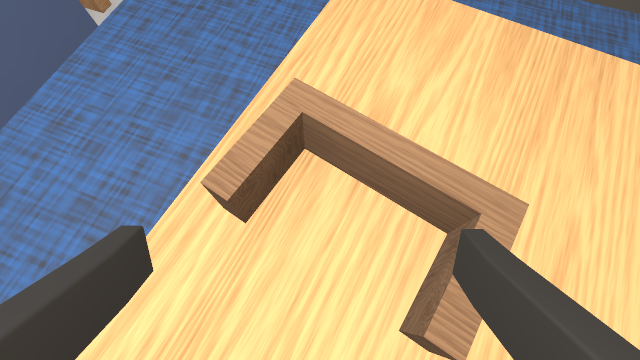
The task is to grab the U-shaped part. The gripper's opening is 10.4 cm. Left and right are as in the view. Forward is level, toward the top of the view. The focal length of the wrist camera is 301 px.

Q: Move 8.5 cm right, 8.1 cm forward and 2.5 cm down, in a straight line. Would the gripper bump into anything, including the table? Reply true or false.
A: true

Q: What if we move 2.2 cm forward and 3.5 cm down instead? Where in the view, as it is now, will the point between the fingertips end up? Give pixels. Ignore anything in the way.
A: [307, 217]

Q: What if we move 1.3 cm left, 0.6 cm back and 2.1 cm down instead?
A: [272, 275]
